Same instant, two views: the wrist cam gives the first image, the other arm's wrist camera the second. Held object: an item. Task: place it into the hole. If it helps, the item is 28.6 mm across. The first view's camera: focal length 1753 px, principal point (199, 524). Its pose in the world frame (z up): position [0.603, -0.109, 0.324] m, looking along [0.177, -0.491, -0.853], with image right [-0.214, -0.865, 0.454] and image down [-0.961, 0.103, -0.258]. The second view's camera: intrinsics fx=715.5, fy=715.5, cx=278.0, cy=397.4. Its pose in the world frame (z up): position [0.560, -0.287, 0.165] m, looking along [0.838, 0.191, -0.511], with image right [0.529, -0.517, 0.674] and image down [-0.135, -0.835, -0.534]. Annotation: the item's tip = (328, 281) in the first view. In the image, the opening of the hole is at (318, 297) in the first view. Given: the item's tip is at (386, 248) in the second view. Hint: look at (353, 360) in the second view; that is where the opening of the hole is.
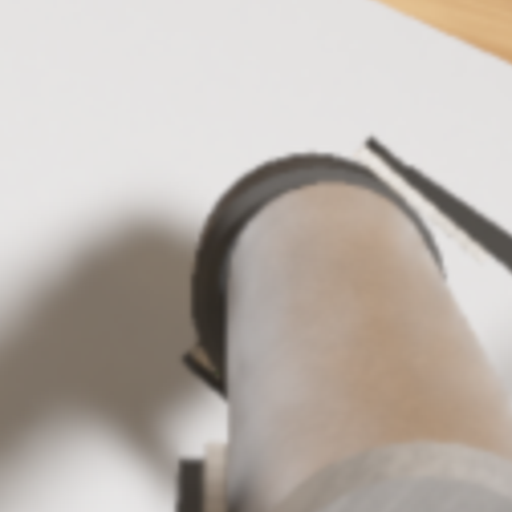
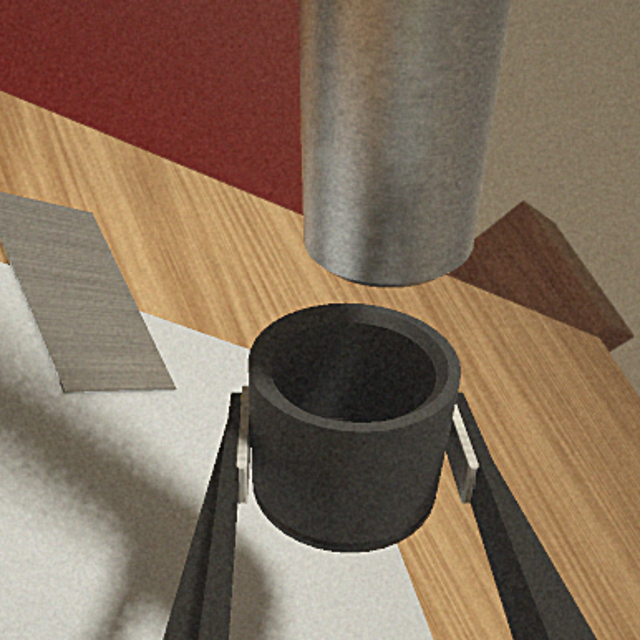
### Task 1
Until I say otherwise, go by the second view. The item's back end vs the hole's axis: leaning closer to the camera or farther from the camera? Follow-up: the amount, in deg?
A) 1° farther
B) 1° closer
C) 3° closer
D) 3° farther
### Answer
C
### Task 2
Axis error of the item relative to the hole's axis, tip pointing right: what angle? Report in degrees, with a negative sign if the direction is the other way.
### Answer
2
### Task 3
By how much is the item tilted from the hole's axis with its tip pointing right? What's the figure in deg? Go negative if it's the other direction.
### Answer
2
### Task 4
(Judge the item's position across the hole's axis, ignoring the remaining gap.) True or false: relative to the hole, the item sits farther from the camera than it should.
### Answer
True
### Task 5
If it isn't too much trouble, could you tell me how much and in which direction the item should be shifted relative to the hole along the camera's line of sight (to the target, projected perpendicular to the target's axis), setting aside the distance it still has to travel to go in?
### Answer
4 mm toward the camera
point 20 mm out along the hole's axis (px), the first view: (325, 318)
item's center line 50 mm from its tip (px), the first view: (351, 370)
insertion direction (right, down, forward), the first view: [0.02, -0.28, 0.96]
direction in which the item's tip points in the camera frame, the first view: [0.02, -0.34, 0.94]
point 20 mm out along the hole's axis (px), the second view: (361, 266)
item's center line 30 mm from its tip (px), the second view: (398, 65)
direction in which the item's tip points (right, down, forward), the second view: [0.04, 0.74, 0.67]
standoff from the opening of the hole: 22 mm
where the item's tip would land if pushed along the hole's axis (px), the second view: (375, 349)
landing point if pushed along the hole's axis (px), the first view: (321, 261)
